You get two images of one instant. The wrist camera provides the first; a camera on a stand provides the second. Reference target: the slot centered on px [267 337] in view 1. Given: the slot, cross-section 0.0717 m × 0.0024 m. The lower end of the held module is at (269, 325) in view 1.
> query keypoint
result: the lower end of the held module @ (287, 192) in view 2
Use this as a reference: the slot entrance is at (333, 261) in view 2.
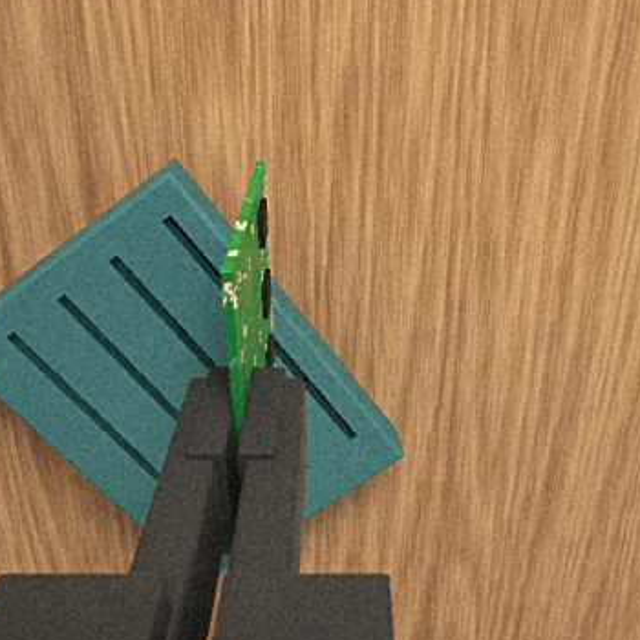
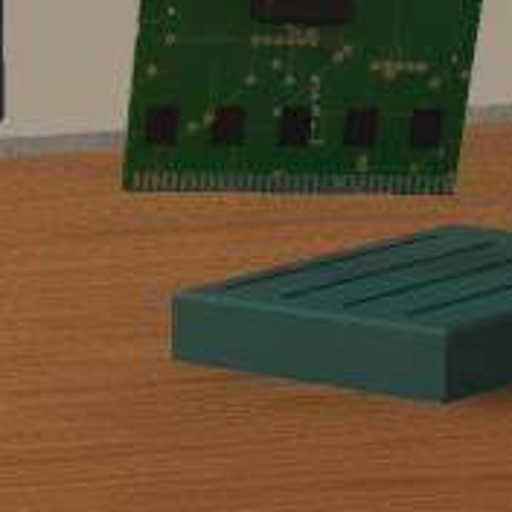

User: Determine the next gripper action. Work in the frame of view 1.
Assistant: Swing the held module's back end 5.8 deg right and 4.8 deg closer to the camera, pivoting on its leading end. Roll it 34.7 deg counterclockwise, as seen from its back end. Move the held module 0.06 cm left and 0.99 cm farther from the camera. Then push it straight in.
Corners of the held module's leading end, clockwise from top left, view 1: (256, 168), (265, 168), (280, 452), (273, 452)
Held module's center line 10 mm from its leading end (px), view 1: (265, 349)
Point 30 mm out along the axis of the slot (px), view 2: (336, 116)
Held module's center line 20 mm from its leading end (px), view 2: (299, 96)
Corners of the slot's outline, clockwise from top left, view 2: (219, 288), (431, 235), (440, 236), (228, 289)
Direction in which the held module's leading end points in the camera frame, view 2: [-0.04, 0.90, 0.43]
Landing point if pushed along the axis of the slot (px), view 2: (286, 264)
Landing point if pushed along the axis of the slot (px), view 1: (268, 297)
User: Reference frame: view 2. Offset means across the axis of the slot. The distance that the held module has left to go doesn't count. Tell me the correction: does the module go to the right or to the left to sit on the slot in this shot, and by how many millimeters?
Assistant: To the right, 9.7 millimeters
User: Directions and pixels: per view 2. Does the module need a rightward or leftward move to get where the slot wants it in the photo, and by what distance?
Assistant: Rightward, 9.7 mm
